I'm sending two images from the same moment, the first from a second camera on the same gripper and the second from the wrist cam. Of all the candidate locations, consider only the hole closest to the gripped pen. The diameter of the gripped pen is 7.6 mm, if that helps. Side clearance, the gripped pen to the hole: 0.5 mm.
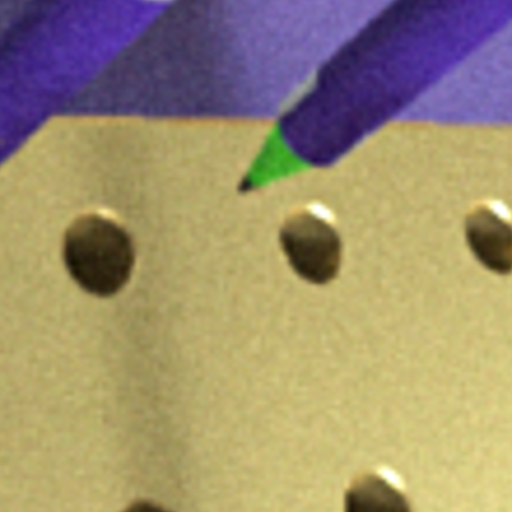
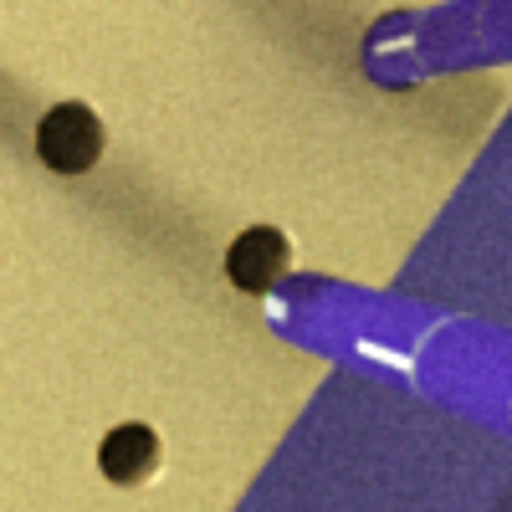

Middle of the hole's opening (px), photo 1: (100, 251)
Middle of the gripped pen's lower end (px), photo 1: (240, 190)
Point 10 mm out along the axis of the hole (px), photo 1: (145, 215)
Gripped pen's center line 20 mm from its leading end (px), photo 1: (354, 92)
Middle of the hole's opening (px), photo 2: (260, 260)
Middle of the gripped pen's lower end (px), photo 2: (268, 295)
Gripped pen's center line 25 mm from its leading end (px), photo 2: (338, 320)
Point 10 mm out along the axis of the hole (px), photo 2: (280, 263)
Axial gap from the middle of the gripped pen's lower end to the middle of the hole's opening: 20.9 mm
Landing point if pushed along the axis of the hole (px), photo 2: (227, 285)
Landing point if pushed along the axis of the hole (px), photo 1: (139, 267)
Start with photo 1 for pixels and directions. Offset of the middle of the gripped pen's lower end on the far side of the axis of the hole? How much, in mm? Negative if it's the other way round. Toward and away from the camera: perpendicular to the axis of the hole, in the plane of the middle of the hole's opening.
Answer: +3.0
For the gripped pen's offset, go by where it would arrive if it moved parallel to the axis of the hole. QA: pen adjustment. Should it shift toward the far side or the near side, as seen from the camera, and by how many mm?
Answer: Near side, 3.0 mm
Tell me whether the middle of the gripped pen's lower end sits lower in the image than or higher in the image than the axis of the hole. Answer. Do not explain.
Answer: Lower
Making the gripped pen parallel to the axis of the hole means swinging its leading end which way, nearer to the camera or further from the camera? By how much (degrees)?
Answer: 2° further
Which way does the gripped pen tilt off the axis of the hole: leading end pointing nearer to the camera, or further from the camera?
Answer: Nearer
